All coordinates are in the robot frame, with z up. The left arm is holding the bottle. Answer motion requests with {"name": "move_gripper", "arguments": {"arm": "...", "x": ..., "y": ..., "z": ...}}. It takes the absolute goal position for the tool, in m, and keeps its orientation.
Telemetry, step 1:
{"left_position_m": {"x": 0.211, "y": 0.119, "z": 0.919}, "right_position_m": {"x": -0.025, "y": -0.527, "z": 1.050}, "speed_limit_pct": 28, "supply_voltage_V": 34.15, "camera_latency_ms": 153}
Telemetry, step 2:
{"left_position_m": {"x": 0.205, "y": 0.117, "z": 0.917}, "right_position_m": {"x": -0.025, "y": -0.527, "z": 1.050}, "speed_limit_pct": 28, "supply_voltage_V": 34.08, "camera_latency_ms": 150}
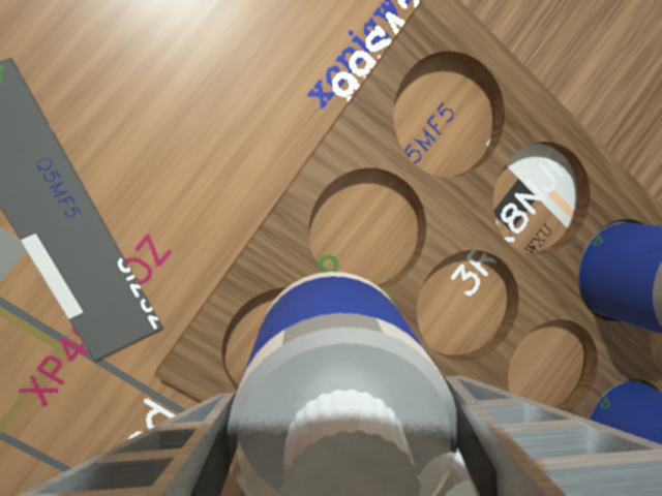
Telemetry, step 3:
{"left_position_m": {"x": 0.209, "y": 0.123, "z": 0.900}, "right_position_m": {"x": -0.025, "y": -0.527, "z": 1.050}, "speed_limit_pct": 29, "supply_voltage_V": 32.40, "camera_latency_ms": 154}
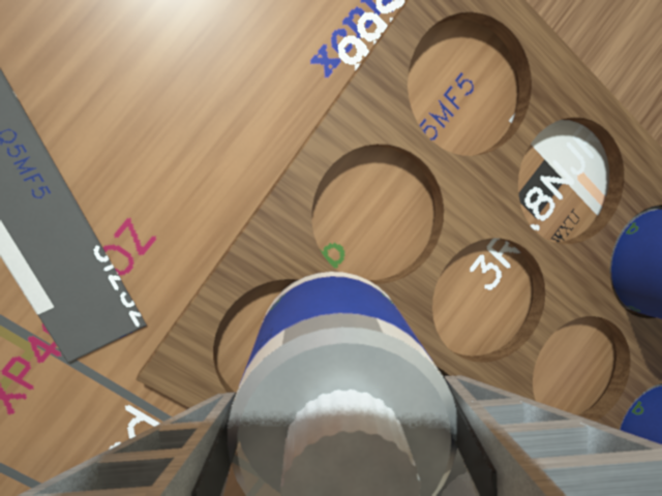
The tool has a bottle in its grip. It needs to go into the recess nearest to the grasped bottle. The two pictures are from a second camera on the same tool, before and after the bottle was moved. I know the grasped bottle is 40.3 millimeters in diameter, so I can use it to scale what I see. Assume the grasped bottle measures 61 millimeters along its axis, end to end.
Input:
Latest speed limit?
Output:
29%
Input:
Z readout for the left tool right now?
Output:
0.900 m
